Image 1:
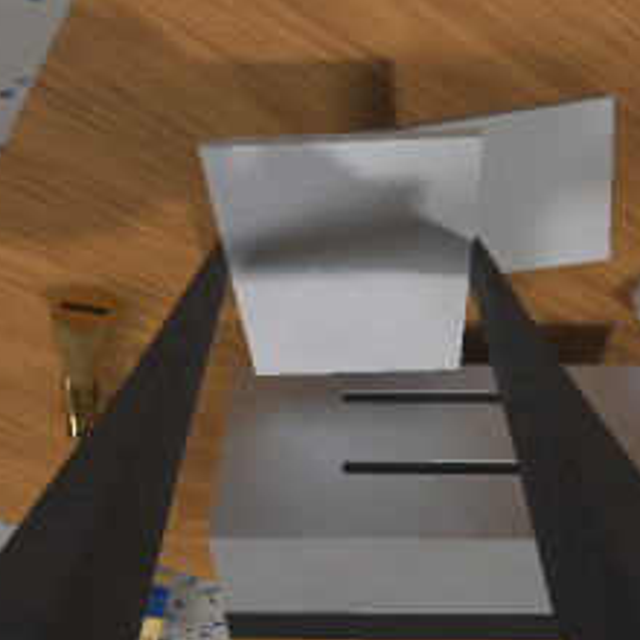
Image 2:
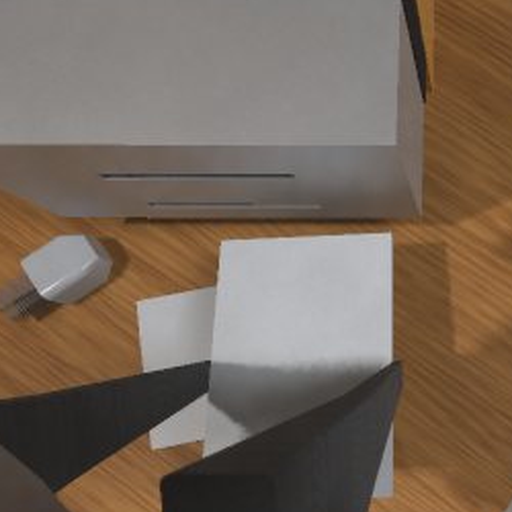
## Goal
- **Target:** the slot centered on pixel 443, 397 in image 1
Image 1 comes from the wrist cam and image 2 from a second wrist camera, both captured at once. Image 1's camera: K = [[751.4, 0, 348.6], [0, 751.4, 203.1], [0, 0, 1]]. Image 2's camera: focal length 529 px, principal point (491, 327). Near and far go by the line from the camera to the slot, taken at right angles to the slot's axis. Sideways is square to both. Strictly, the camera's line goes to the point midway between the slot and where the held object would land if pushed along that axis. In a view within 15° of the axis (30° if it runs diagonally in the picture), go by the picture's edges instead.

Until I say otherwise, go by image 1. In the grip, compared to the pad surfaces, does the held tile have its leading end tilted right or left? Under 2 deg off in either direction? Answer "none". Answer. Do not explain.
right
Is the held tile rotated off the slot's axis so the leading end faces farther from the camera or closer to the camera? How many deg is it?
5.9 deg farther
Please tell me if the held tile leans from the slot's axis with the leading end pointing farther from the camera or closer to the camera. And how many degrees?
5.9 deg farther
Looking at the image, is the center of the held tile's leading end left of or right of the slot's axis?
left
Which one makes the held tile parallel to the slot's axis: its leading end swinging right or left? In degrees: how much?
2.1 deg left
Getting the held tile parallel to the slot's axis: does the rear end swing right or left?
right
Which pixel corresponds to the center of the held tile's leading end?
(357, 368)
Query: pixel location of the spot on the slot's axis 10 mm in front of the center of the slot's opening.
(446, 374)
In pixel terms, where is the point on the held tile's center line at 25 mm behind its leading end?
(353, 312)
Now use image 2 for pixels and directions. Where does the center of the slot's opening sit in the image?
(233, 205)
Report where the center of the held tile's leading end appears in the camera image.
(307, 238)
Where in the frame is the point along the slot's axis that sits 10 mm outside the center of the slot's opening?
(231, 235)
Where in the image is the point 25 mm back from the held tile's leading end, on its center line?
(304, 313)
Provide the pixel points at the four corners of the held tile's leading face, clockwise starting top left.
(221, 240), (391, 232), (392, 235), (225, 243)
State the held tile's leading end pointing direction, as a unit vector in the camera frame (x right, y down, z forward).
[-0.05, -0.97, 0.25]
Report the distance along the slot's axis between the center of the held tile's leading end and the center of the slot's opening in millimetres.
10.1 mm
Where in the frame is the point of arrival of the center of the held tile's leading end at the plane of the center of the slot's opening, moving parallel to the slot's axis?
(309, 207)
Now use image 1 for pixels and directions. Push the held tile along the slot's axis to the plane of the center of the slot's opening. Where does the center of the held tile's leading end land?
(356, 391)
